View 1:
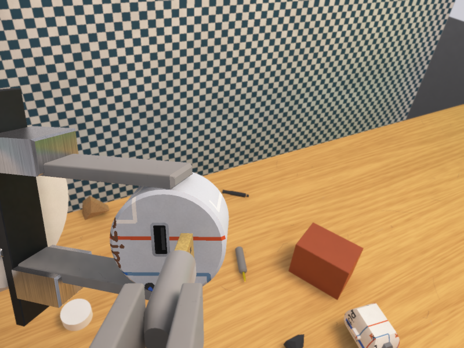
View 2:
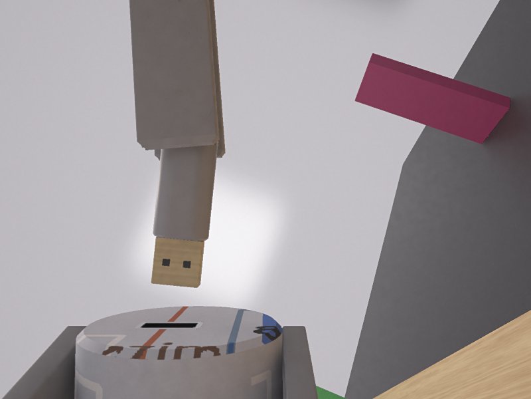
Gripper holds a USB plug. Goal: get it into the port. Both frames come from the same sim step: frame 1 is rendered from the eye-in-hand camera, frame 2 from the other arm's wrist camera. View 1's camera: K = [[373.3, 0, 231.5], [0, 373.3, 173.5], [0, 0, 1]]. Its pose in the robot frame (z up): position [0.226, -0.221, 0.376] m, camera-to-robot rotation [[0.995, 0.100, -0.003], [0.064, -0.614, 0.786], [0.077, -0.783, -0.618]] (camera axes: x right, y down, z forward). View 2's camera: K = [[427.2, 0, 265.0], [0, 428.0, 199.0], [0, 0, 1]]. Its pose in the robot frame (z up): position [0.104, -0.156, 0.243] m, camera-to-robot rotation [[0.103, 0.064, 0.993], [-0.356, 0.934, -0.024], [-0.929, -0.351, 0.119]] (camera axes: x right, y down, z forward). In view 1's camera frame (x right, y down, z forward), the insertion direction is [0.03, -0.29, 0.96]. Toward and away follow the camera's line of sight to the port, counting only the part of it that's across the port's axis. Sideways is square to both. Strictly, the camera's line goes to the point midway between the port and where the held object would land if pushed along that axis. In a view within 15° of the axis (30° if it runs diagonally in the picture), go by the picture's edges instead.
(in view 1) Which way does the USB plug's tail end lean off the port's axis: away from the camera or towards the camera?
Away
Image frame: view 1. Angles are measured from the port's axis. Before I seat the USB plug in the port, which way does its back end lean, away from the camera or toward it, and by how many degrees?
Away from the camera, by 6 degrees.
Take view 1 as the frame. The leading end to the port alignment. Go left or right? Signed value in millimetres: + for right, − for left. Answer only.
-10.6
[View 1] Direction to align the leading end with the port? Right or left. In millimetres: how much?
10.6 mm left
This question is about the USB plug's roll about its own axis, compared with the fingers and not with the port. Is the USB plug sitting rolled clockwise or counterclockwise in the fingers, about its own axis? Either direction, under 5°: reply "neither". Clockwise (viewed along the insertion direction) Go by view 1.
neither
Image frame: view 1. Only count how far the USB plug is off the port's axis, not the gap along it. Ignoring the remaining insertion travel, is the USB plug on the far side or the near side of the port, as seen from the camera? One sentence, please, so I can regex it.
It is on the near side.
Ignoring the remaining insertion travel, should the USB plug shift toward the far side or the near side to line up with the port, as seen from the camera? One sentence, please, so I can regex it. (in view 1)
It should shift toward the far side.
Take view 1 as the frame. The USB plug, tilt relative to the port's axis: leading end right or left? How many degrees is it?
0°
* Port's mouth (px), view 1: (160, 239)
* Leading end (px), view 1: (187, 246)
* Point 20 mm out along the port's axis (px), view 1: (147, 267)
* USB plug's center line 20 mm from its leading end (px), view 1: (176, 282)
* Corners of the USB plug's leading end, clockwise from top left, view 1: (180, 232), (192, 233), (194, 260), (182, 260)
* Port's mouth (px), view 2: (169, 325)
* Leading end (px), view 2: (176, 284)
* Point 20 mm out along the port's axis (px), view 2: (170, 237)
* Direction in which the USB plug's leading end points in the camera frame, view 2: [-0.10, 1.00, -0.02]
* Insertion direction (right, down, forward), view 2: [0.00, 1.00, -0.06]
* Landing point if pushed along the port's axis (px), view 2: (175, 314)
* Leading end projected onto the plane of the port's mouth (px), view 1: (190, 237)
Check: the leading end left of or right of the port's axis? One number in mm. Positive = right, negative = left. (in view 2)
1.4
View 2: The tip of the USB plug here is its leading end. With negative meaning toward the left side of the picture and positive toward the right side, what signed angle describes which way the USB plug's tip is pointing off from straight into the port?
-5°
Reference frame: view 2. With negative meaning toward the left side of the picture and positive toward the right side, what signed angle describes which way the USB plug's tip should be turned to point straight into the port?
+5°
